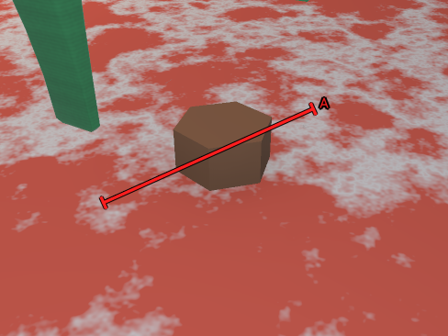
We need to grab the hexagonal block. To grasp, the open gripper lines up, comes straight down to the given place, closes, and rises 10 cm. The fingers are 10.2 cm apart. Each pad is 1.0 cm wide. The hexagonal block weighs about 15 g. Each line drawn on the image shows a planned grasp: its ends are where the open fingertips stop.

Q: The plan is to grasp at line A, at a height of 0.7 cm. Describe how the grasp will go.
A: It's held firmly, and lifts cleanly.
